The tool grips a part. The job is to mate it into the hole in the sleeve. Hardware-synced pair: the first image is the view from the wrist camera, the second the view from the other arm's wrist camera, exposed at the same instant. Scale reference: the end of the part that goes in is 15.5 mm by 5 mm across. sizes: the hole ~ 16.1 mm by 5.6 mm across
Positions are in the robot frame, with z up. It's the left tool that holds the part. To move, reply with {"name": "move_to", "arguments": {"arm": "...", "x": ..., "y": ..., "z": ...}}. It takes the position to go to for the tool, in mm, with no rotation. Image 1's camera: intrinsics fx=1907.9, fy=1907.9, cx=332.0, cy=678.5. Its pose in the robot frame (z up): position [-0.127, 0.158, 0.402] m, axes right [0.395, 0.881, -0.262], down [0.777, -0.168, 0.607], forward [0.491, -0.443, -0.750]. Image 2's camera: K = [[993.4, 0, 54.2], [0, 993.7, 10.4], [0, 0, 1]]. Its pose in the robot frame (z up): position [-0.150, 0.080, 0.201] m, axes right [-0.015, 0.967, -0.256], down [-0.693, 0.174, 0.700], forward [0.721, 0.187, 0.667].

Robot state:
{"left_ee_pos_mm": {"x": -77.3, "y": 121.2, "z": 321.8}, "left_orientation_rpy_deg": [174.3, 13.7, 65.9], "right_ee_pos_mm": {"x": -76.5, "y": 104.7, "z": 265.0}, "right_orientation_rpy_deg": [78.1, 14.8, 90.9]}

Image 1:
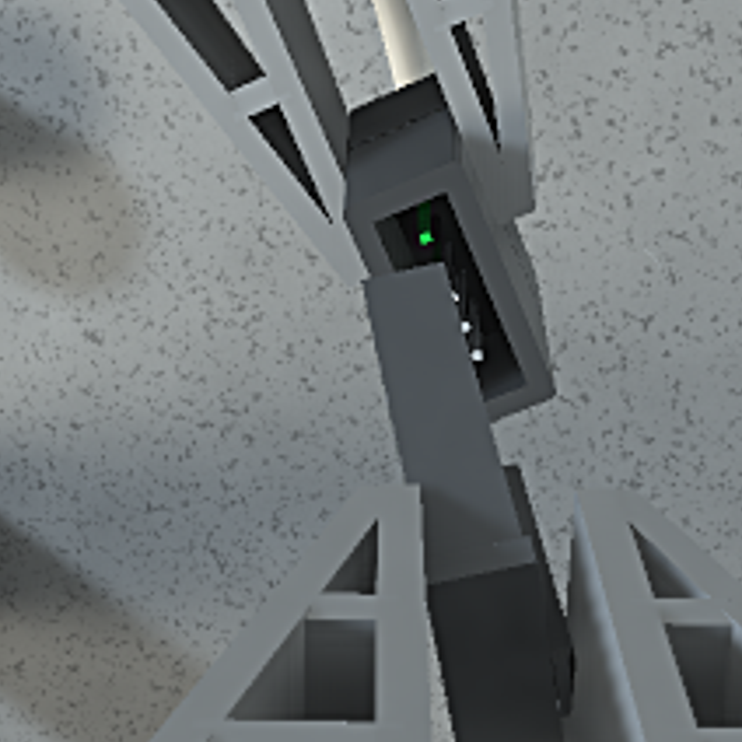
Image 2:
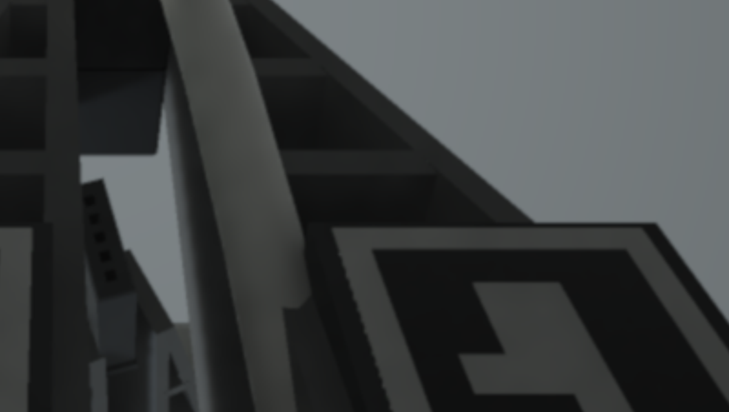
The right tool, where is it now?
{"x": -76.5, "y": 104.7, "z": 265.0}
